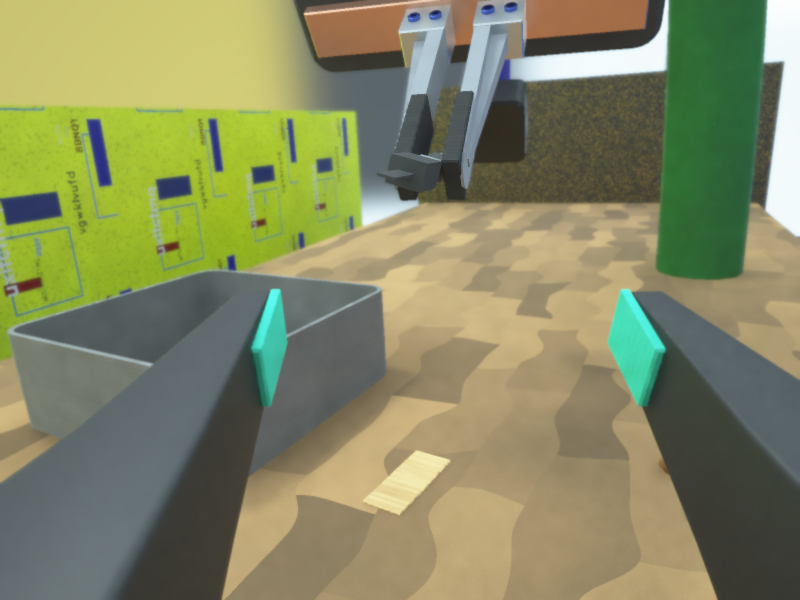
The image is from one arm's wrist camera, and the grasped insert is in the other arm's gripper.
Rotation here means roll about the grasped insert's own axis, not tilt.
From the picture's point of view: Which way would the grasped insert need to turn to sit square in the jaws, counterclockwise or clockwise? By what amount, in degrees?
17° counterclockwise

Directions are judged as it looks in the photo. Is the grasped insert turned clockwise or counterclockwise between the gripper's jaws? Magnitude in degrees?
17° clockwise

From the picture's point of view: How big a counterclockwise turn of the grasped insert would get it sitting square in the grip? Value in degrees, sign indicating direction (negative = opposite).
17
